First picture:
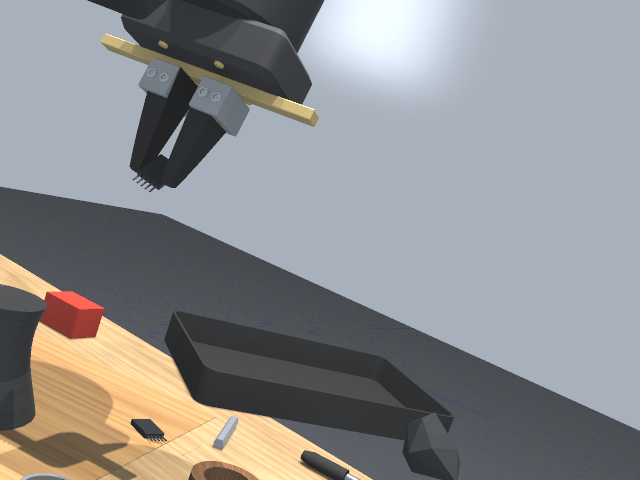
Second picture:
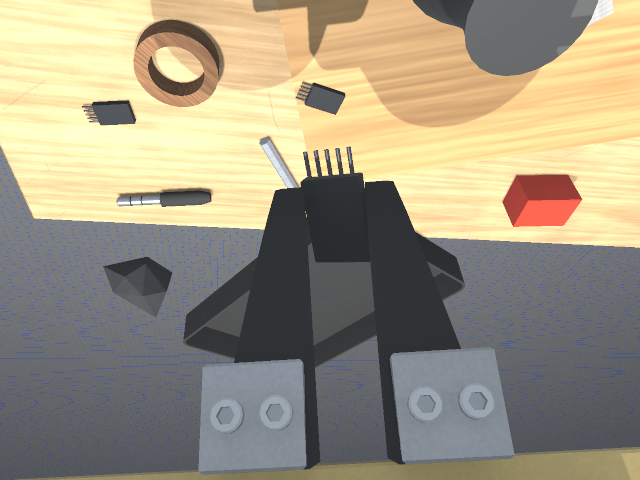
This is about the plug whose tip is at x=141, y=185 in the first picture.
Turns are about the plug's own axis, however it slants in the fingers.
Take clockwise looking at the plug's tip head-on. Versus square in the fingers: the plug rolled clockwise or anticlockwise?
clockwise
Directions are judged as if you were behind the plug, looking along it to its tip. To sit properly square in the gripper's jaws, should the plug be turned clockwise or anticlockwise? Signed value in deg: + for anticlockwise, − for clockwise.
-20
